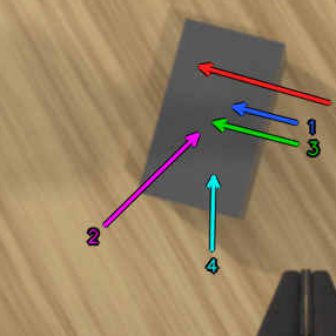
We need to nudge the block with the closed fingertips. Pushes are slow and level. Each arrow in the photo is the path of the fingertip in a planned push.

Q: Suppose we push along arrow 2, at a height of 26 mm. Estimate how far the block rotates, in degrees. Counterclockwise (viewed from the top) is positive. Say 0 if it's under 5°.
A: 0
